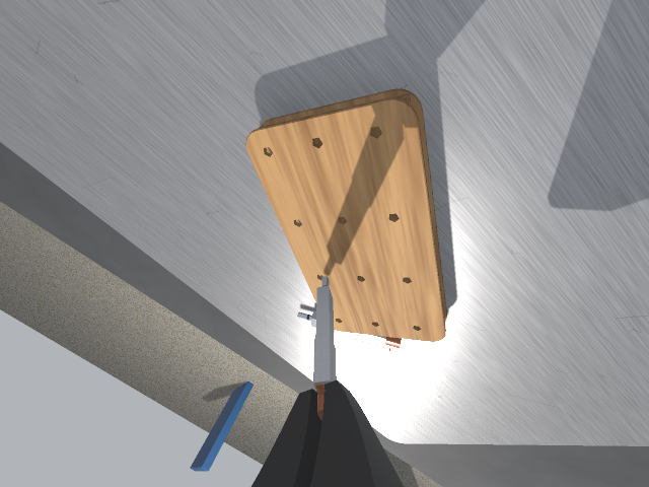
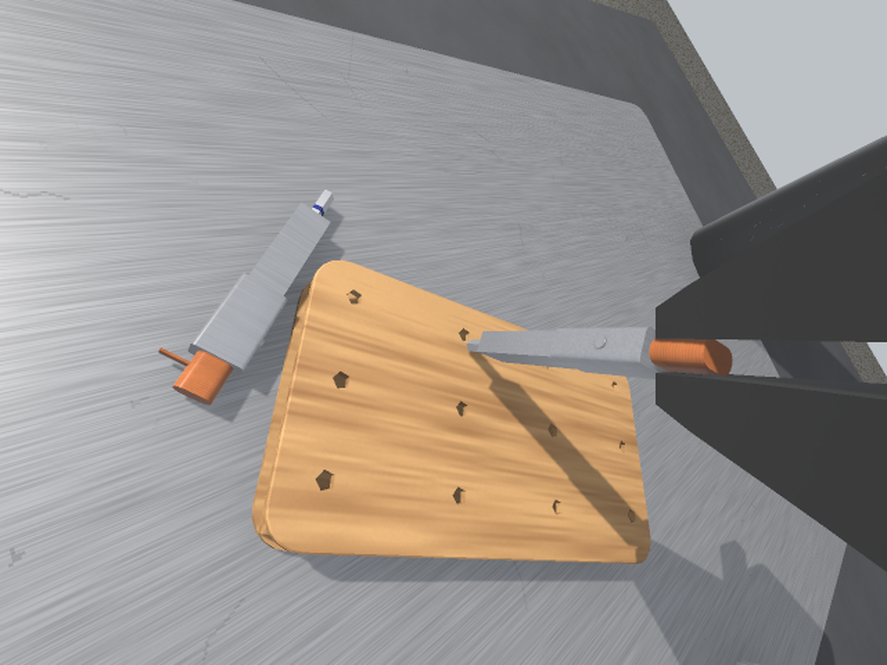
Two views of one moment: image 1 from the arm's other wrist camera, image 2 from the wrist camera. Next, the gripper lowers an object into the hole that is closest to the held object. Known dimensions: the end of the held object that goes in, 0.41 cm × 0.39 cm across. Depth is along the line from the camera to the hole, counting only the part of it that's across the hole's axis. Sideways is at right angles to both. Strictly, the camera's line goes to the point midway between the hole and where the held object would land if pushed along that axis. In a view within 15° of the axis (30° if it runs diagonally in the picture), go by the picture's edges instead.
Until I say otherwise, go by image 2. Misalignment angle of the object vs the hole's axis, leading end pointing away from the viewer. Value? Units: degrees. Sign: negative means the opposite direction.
13
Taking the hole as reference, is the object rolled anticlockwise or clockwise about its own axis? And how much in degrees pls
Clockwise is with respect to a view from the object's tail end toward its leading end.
Can't tell exactly from this view: probably between 32° clockwise and 3° anticlockwise. A closer look or another angle would help.
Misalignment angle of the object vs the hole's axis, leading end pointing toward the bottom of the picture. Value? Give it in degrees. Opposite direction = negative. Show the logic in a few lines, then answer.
Leading end at x=471, y=345
50 mm back along its center line: x=597, y=351
If it were straight, that would be at x=602, y=279
The difference has a component of 60.0 px toward the bottom of the picture
At about 4.45 px/mm, that's 60.0 / 4.45 = 13.5 mm
Its tail end leans asin(13.5 / 50) = 16° that way, so its leading end points toward the top of the picture
Answer: -16
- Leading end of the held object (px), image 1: x=325, y=278
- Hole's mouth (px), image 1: x=320, y=277
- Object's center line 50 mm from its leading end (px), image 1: x=325, y=356
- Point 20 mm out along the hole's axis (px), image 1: x=307, y=304
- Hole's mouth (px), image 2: x=464, y=335
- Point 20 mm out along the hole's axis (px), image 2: x=506, y=312
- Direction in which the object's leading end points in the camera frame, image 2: [-0.50, 0.00, 0.87]
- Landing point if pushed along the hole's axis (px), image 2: x=467, y=347
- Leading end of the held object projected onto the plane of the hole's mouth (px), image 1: x=326, y=276
